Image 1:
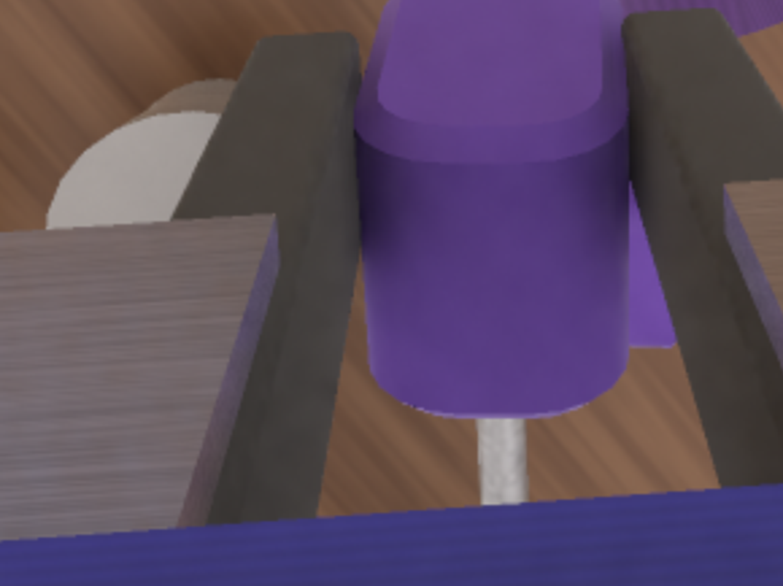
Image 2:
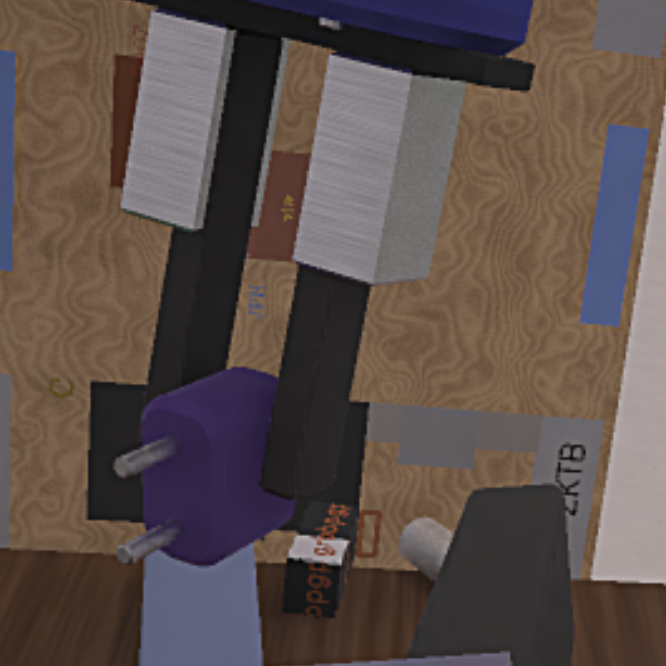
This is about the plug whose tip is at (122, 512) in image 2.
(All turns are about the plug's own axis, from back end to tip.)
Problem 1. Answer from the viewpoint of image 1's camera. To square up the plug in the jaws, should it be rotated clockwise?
No

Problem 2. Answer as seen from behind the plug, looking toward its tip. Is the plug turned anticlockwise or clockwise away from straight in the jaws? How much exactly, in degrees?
5 degrees clockwise

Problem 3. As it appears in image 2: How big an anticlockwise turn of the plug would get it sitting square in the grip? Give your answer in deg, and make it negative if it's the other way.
-5

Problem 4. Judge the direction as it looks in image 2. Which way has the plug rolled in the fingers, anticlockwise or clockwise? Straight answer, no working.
Anticlockwise
